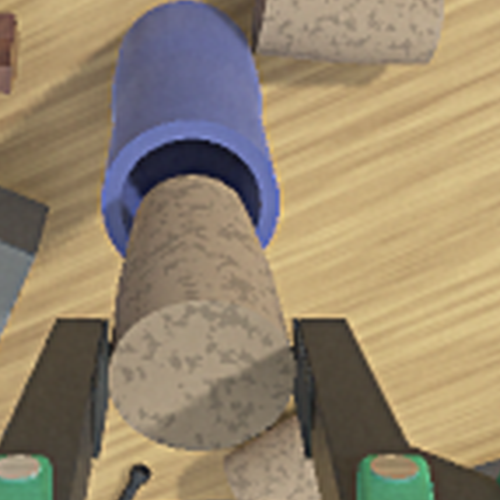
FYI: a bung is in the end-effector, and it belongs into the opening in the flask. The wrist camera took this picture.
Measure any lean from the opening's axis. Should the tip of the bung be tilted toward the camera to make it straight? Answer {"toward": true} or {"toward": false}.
{"toward": false}
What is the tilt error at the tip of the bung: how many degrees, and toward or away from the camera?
7° toward the camera
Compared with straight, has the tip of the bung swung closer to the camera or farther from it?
closer
